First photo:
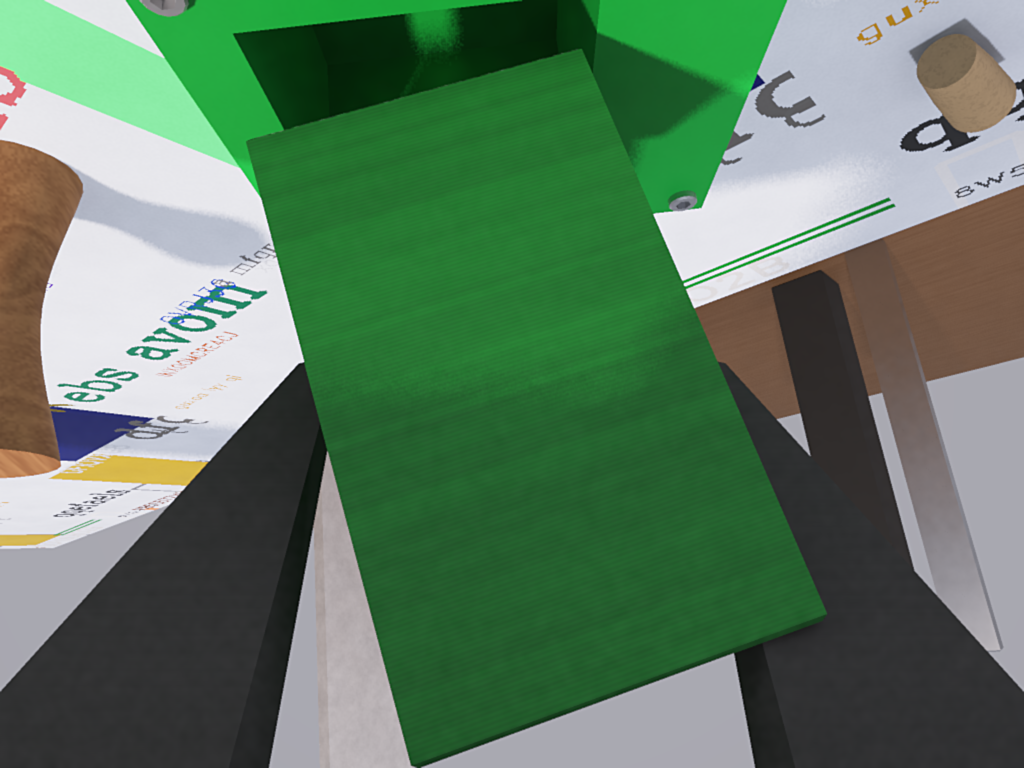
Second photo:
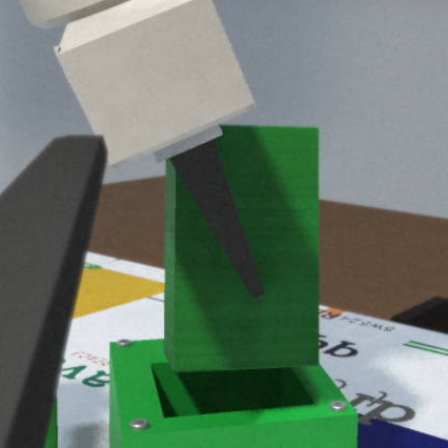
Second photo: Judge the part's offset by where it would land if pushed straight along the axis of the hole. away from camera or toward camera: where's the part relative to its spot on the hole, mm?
toward camera, 2 mm
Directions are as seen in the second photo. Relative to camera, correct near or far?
Far
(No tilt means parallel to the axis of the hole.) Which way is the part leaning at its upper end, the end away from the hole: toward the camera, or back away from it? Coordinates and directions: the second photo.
Back away from it
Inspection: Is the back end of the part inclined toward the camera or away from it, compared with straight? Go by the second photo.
The back end is inclined 12° away from the camera.
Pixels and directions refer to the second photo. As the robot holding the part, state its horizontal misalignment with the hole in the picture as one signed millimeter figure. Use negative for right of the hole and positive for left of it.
-3 mm
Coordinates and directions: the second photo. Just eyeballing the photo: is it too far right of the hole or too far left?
It's too far right.
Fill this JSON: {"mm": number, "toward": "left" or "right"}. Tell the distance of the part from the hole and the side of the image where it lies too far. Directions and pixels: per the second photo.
{"mm": 3, "toward": "right"}
